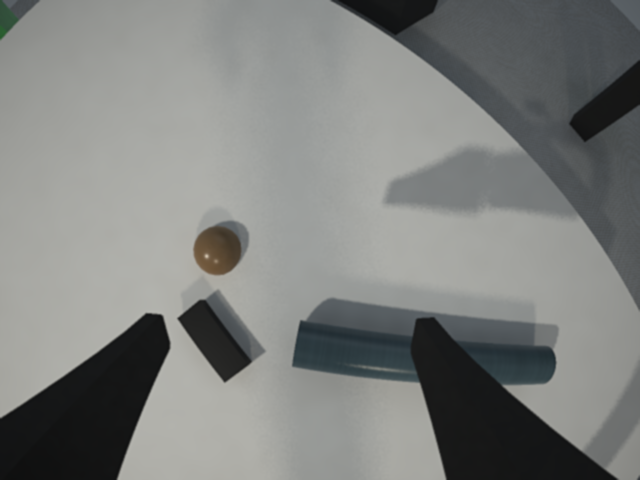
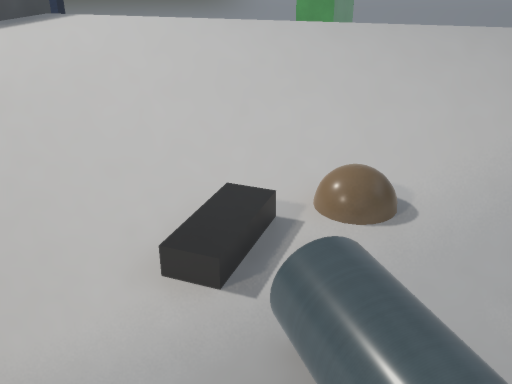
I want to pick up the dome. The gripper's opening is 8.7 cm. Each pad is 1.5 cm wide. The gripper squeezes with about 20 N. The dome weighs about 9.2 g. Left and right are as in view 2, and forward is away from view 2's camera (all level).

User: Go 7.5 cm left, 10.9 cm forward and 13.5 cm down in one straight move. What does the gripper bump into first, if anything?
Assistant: The eraser
